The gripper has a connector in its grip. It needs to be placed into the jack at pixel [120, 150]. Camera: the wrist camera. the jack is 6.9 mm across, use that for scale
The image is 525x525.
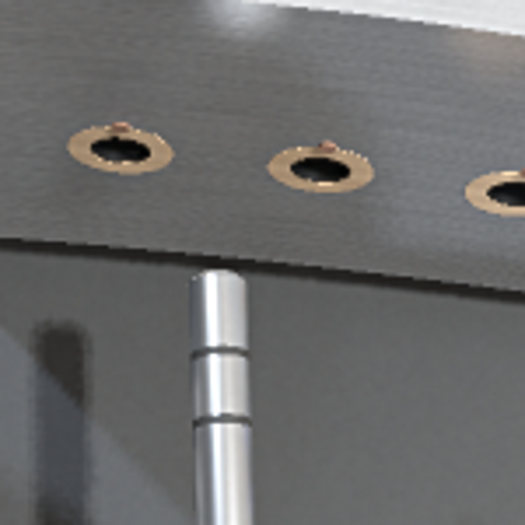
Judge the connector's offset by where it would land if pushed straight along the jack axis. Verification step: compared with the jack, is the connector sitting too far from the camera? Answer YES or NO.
NO

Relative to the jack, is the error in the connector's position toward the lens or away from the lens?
Toward the lens

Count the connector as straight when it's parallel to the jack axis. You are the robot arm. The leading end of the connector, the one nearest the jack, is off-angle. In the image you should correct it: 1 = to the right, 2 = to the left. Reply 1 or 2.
1

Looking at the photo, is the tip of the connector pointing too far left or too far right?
It's pointing too far left.

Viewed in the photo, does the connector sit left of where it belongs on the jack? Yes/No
No

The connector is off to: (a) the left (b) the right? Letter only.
b

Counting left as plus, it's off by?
-11.9 mm
